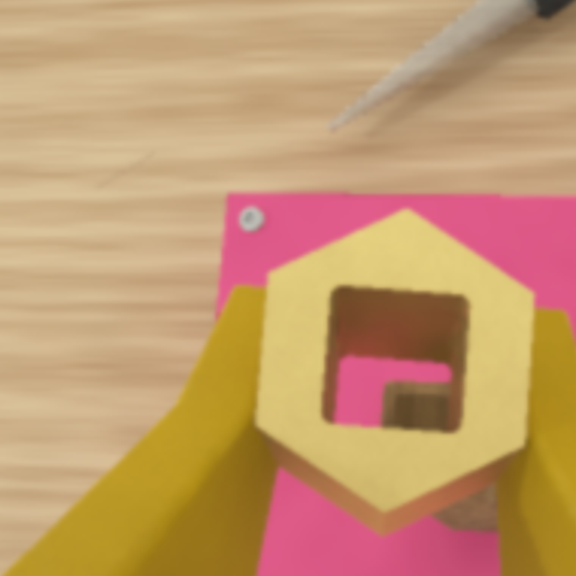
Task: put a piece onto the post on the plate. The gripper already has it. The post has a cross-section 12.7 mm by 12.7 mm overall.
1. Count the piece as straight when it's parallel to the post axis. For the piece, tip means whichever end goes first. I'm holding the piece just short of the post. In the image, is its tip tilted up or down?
Up
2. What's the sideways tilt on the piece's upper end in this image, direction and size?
Right, 11.6°
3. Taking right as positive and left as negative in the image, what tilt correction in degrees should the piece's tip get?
11.6°
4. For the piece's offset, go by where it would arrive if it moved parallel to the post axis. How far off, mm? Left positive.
3.0 mm
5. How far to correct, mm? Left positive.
-3.0 mm
